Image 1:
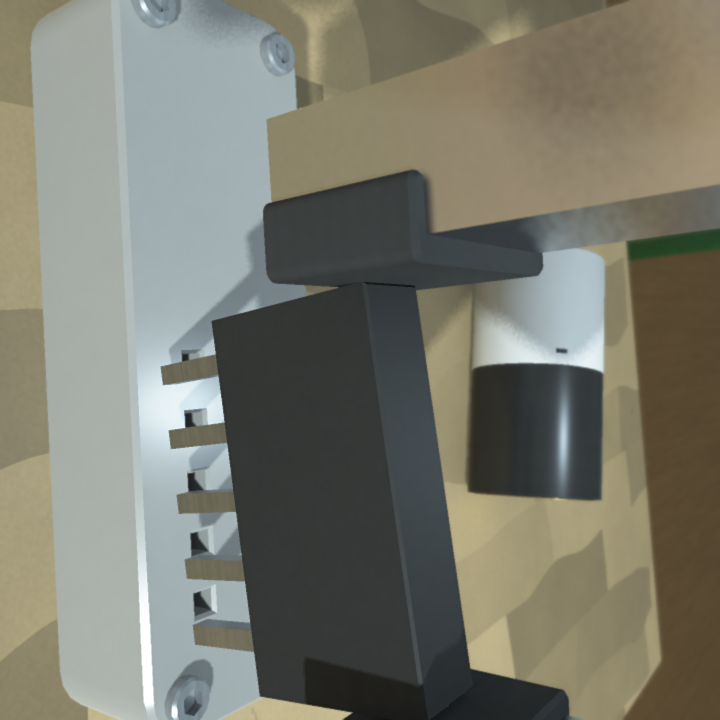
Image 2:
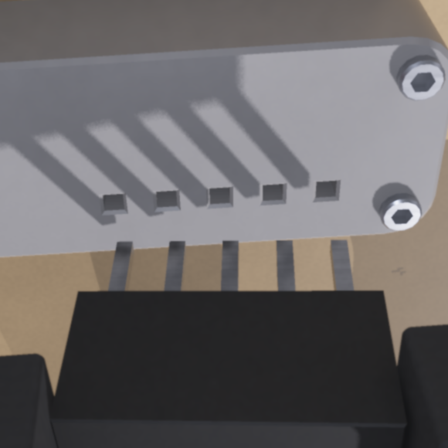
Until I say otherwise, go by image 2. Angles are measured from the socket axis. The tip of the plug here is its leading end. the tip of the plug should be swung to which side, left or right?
left
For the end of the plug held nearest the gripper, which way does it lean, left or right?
left
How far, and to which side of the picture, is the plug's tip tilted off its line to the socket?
6° to the right
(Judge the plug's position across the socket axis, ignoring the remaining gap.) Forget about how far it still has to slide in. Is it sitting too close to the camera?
No
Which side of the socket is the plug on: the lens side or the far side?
the far side
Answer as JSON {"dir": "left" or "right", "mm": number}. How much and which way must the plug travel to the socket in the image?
{"dir": "left", "mm": 0.7}
